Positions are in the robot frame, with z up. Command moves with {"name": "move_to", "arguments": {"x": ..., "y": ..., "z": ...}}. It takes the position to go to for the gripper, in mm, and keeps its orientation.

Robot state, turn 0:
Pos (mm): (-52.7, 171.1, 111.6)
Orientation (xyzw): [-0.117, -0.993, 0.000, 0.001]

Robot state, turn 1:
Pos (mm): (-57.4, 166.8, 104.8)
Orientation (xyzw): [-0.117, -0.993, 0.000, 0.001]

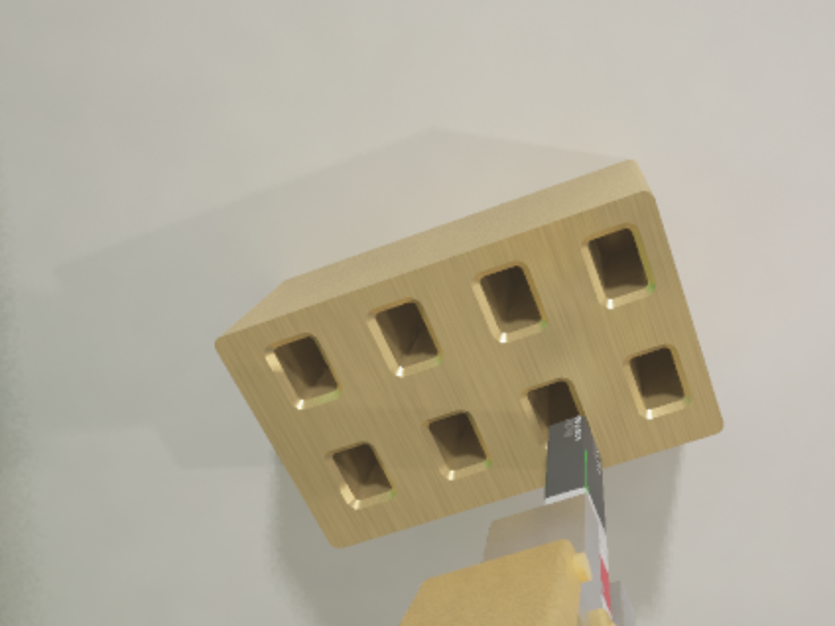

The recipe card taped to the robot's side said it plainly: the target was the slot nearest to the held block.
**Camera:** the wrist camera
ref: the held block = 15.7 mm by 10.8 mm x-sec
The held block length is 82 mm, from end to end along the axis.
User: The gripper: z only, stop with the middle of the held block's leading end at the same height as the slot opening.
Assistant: {"name": "move_to", "arguments": {"x": -57.4, "y": 166.8, "z": 103.6}}
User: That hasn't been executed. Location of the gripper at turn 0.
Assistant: (-52.7, 171.1, 111.6)
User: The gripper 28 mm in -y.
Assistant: {"name": "move_to", "arguments": {"x": -57.4, "y": 138.8, "z": 104.8}}
